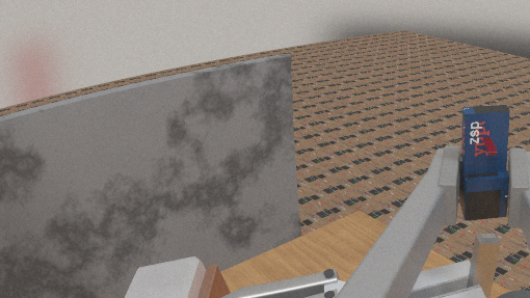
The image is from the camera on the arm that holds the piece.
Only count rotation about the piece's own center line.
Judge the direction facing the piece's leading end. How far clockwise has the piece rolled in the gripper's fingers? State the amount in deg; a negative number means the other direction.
13

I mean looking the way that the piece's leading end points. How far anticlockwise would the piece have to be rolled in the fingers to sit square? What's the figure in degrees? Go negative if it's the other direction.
-13

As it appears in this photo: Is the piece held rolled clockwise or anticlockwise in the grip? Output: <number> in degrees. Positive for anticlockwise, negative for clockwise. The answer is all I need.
13

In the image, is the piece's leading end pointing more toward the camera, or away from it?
away
